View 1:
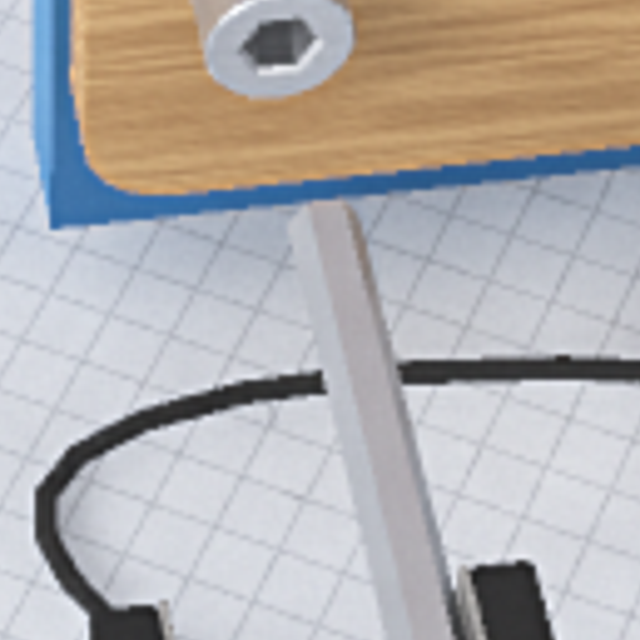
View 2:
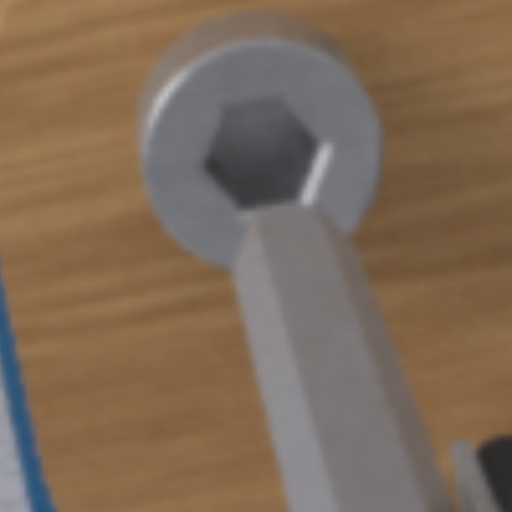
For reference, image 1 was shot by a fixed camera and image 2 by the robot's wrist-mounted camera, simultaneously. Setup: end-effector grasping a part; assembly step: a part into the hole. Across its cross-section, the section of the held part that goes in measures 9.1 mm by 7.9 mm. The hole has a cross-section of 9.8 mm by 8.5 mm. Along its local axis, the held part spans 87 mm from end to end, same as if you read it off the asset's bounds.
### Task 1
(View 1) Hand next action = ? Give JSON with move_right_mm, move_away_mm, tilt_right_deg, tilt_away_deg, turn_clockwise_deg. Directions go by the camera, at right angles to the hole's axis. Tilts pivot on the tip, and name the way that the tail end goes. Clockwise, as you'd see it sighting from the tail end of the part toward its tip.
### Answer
{"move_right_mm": 0.1, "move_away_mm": -0.1, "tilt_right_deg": 0, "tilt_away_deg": 0, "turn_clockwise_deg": 0}
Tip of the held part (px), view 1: [322, 218]
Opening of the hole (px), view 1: [280, 47]
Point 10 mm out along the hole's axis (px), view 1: [294, 104]
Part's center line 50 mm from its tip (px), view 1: [402, 543]
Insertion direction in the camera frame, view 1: [-0.14, -0.73, 0.67]
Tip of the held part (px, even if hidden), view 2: [293, 257]
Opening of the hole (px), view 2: [262, 158]
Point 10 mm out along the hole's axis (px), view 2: [272, 189]
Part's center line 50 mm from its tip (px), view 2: [368, 497]
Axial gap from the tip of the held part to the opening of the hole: 29.1 mm
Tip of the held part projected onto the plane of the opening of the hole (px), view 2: [262, 159]
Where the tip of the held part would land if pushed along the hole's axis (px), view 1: [280, 47]
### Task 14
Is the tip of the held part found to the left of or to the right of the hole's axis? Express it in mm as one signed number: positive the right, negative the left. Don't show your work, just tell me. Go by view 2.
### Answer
0.0
